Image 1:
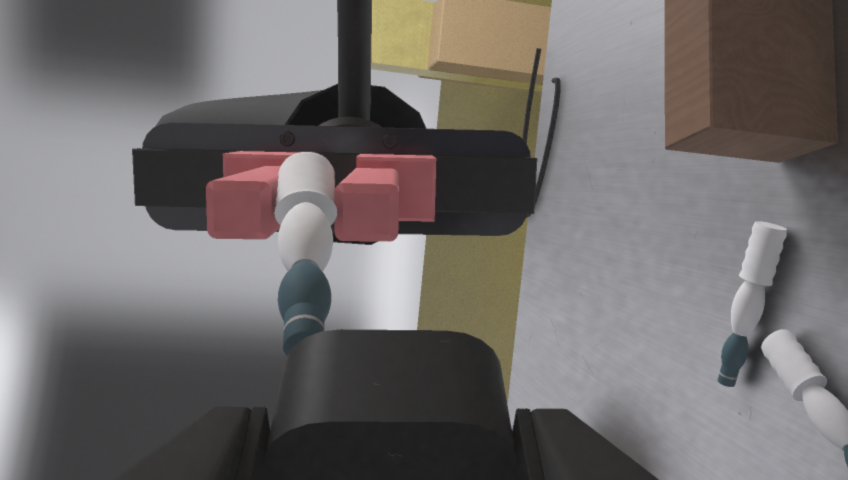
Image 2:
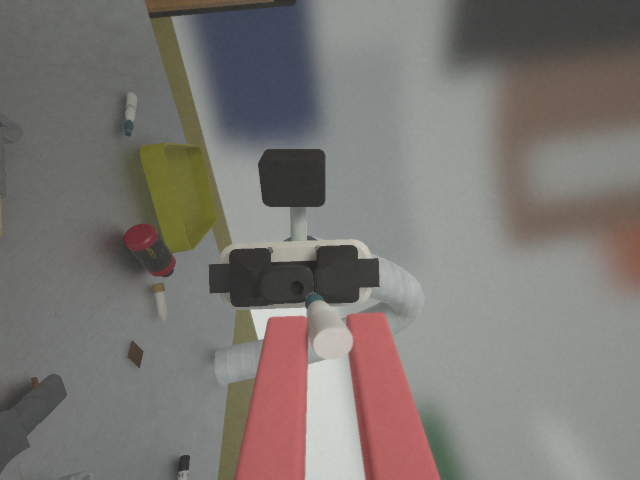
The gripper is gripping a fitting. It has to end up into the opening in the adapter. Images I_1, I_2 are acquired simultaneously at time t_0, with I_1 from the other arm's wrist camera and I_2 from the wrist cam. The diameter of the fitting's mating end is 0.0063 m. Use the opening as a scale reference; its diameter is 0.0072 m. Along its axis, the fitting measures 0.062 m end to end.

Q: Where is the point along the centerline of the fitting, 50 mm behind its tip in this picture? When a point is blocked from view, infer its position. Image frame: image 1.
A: (306, 194)
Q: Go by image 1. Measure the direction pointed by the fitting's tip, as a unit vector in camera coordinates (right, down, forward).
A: [0.15, 0.52, -0.84]
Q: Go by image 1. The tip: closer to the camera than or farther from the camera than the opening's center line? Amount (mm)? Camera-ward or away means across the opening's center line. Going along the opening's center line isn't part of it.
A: Farther, 4.6 mm
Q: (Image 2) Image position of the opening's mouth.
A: (296, 288)
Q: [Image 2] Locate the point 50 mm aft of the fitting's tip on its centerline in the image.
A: (327, 330)
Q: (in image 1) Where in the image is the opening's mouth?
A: (353, 380)
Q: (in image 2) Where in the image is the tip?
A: (312, 297)
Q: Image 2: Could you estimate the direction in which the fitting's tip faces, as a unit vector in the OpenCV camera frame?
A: [-0.13, -0.02, 0.99]
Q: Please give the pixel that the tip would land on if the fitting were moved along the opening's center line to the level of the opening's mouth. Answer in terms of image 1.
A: (294, 398)
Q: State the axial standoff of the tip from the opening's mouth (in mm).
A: 9.9 mm
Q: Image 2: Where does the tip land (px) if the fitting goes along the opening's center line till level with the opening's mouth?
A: (312, 294)
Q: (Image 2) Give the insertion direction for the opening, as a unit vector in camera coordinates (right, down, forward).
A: [-0.01, 0.03, 1.00]
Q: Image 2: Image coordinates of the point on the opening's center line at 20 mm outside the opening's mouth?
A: (293, 294)
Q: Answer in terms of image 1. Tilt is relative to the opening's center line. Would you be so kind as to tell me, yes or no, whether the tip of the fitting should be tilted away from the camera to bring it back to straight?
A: Yes
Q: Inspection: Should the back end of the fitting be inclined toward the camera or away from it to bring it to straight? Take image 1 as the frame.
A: The back end should be inclined 4° toward the camera.
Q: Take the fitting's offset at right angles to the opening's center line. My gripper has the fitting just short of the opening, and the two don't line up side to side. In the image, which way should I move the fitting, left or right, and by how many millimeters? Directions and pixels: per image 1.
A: Right, 7.4 mm
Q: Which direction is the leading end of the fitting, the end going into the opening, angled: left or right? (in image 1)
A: right
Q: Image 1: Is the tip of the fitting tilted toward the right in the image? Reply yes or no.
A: yes
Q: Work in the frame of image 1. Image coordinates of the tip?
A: (304, 347)
